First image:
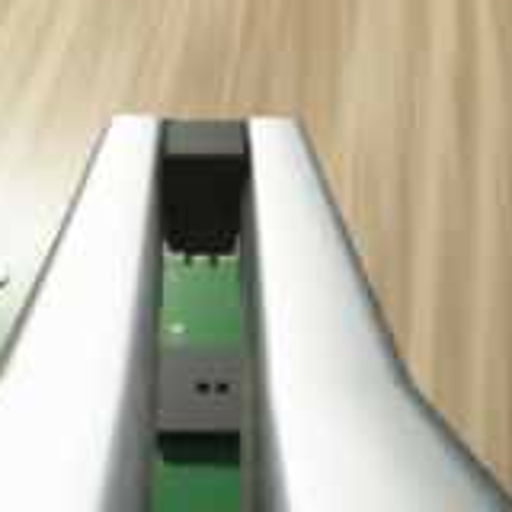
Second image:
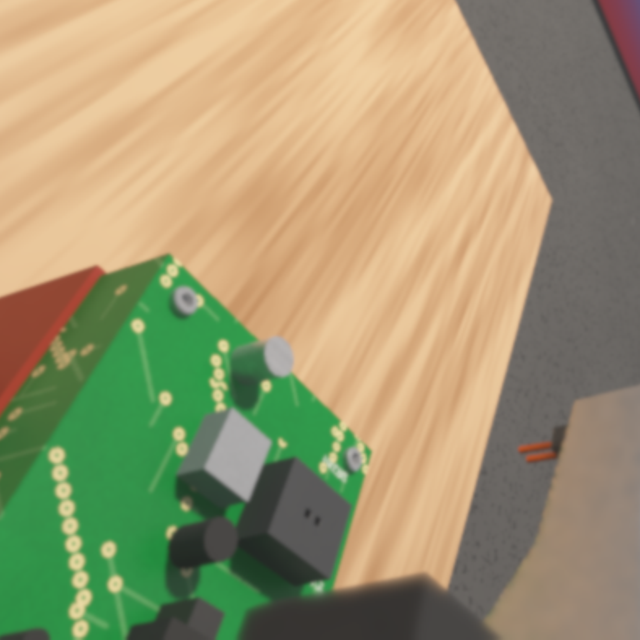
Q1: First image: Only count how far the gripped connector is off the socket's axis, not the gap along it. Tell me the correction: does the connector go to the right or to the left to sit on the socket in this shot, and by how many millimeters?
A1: To the right, 2.3 millimeters
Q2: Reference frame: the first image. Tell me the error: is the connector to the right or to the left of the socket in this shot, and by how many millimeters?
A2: To the left, 2.3 millimeters
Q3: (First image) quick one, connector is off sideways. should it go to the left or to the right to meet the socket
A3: to the right
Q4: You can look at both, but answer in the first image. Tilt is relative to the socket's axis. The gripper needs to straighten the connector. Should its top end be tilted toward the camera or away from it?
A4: away
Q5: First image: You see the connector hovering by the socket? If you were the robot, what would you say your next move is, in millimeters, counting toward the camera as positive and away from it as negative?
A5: +1.1 mm
